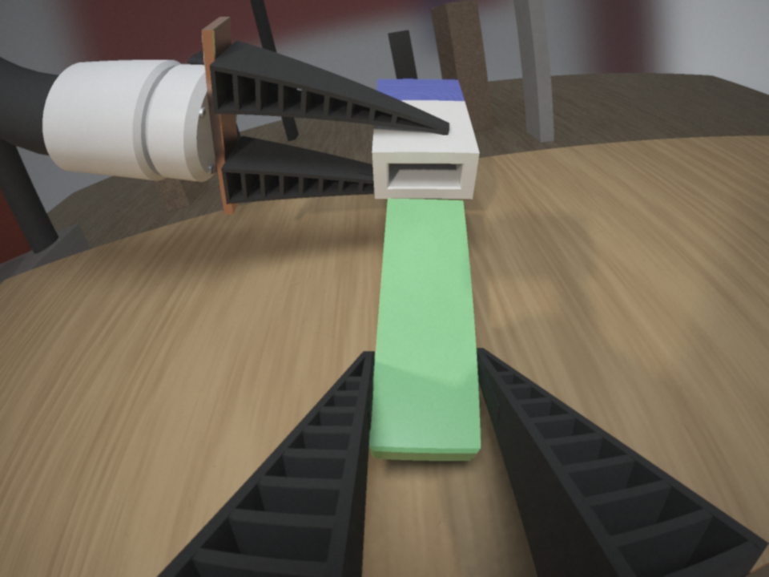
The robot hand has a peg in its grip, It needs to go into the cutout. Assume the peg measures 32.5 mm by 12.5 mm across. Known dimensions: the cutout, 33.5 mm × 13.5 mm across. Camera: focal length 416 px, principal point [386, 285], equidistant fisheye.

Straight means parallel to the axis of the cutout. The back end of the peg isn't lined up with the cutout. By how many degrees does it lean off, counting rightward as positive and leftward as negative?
-2°

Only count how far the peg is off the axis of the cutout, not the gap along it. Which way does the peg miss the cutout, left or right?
left

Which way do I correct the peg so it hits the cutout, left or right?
right

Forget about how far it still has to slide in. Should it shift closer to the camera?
Yes

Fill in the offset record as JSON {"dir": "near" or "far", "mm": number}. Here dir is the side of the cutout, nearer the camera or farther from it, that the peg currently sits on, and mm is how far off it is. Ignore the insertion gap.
{"dir": "far", "mm": 6.8}
